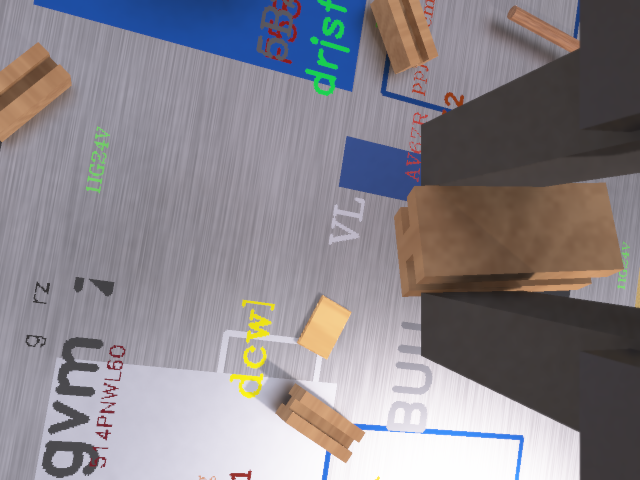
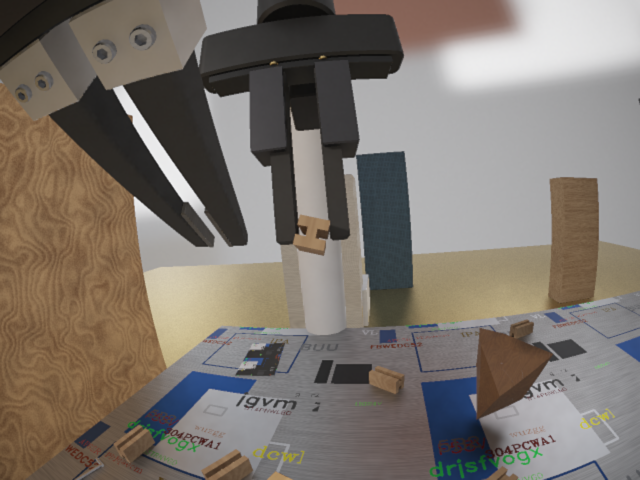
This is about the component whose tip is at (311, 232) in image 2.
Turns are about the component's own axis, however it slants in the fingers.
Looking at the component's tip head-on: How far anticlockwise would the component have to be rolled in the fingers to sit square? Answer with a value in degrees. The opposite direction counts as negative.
+17

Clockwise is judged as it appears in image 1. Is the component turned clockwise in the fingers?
No
